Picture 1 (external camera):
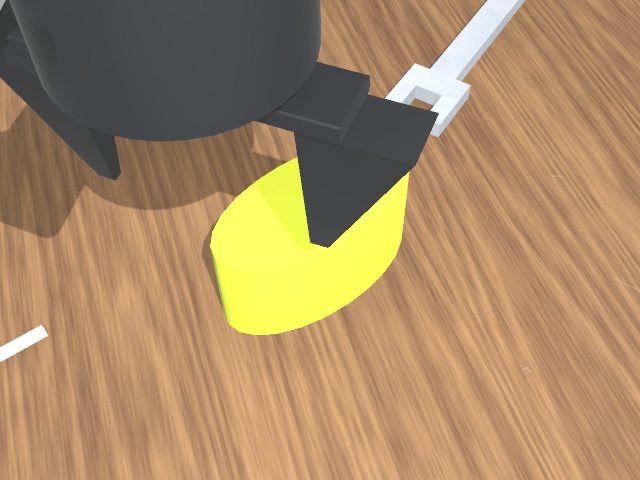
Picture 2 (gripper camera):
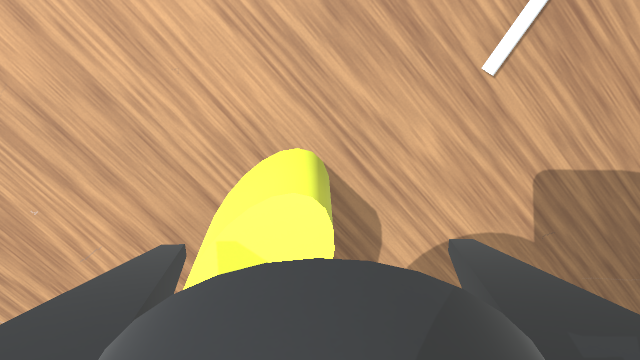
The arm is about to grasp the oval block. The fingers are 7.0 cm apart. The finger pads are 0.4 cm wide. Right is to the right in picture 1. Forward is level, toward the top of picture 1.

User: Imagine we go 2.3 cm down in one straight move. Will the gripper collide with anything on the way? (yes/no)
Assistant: no
